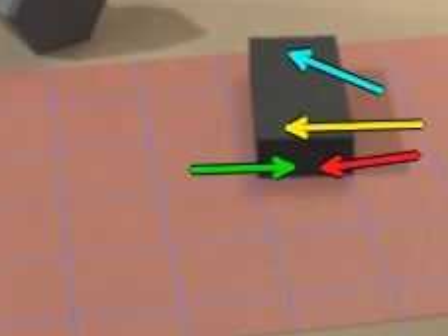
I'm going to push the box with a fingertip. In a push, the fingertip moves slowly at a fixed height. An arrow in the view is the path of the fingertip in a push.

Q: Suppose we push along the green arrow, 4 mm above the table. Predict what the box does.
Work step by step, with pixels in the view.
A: The push goes from (192, 170) to (291, 166).
In the view, it goes mostly right.
The center of mass is at (298, 103). Projected to the push's height, it's at (298, 114).
The push's line passes below the center of mass.
Pushing right, below the center of mass, turns it counterclockwise.
Answer: It slides, and turns counterclockwise by about 20° (seen from above).
